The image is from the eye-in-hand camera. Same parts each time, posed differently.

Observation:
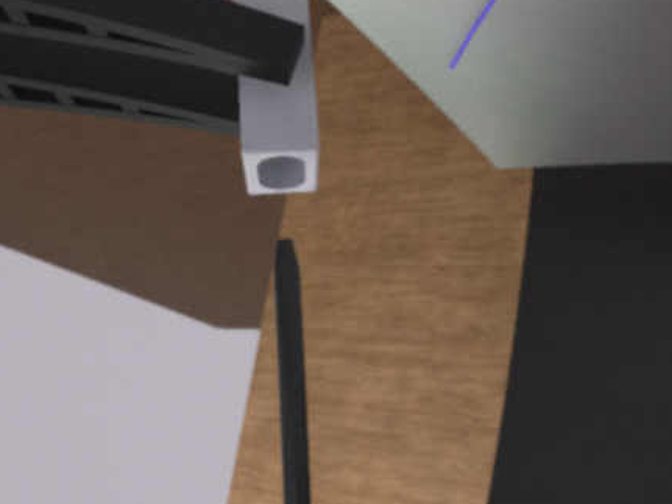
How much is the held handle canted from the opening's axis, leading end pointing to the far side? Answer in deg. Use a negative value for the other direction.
0
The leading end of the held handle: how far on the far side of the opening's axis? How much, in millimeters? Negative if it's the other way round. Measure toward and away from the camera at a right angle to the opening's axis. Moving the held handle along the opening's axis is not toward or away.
0.0
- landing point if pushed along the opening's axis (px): (281, 173)
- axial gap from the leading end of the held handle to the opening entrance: 10.4 mm

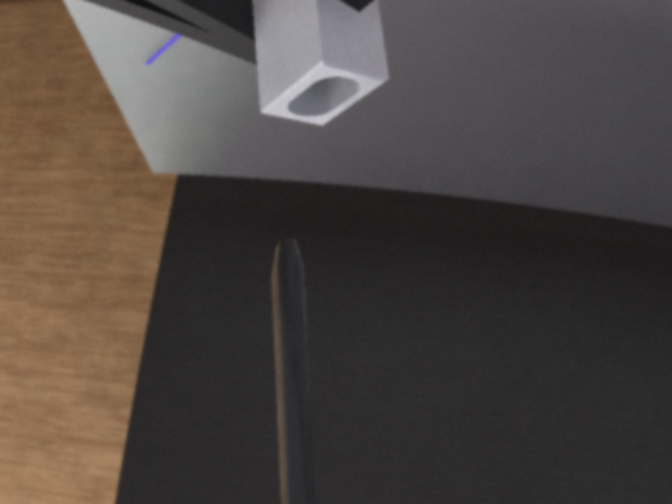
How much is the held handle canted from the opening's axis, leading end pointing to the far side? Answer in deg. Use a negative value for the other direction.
+1
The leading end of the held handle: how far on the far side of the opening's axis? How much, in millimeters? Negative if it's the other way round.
+9.0
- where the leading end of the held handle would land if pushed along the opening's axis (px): (277, 130)
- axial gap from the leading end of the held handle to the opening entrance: 17.1 mm

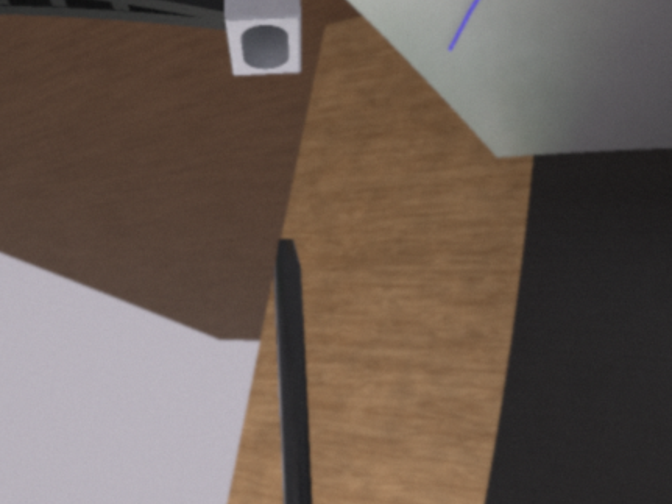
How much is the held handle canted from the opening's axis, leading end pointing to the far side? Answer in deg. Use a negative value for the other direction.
-1
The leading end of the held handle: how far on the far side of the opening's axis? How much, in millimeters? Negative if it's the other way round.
+5.3
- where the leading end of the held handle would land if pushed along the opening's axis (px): (277, 66)
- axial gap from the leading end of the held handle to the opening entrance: 28.1 mm

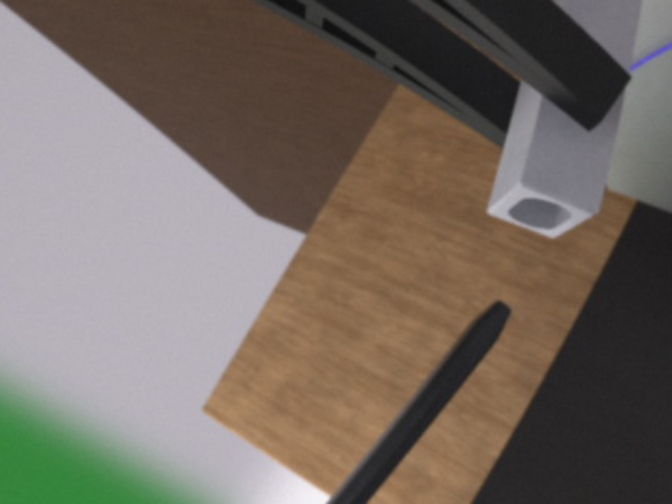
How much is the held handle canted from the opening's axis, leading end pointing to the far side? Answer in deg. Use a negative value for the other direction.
-2
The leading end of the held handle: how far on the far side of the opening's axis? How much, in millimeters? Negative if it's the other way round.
+3.1
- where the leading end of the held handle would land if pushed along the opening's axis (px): (526, 218)
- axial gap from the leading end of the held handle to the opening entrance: 11.9 mm

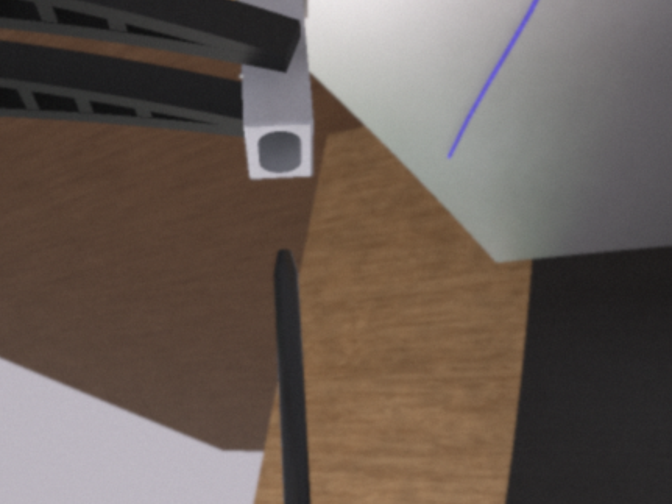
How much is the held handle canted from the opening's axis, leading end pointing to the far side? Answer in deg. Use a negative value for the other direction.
0
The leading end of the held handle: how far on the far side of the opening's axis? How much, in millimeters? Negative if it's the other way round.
-0.6
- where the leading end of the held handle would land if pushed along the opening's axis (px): (279, 150)
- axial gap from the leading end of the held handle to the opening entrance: 18.2 mm

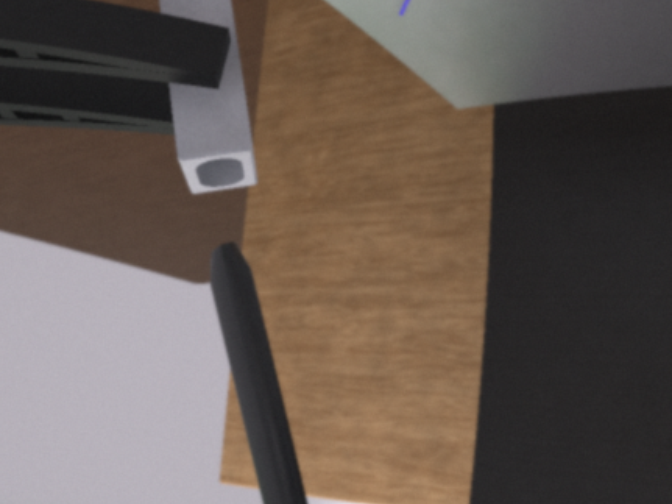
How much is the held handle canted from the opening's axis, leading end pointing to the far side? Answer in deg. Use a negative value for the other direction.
-4
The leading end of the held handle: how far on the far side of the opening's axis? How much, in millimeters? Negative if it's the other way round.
-8.5
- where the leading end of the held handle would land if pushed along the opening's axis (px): (210, 152)
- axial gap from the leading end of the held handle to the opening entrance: 13.1 mm

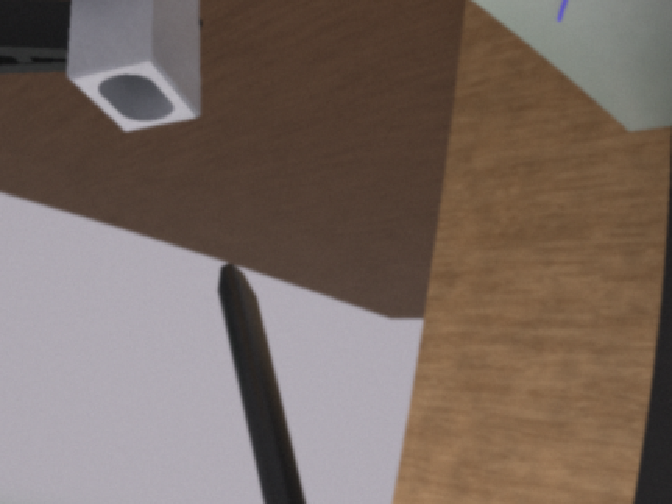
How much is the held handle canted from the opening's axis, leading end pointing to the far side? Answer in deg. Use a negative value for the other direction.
+14
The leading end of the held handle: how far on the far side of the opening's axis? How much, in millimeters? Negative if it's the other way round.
+30.3
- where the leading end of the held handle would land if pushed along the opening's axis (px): (229, 193)
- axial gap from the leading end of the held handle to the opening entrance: 12.3 mm

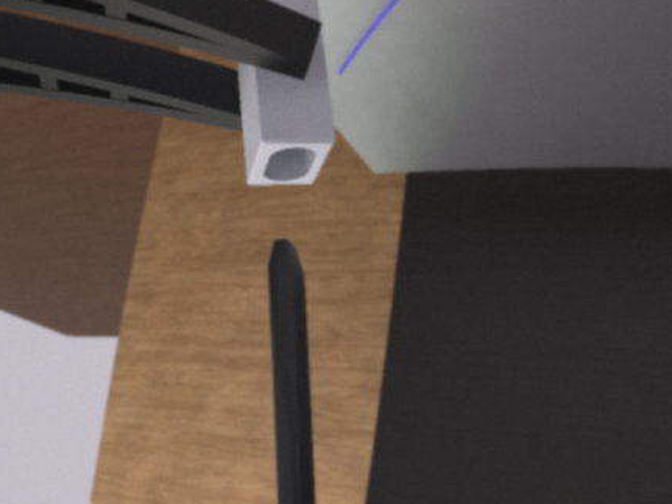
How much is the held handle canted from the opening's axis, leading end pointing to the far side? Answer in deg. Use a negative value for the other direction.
0
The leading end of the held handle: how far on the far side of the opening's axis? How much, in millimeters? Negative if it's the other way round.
-2.2
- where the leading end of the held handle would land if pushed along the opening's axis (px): (277, 159)
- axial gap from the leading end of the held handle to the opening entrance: 12.6 mm
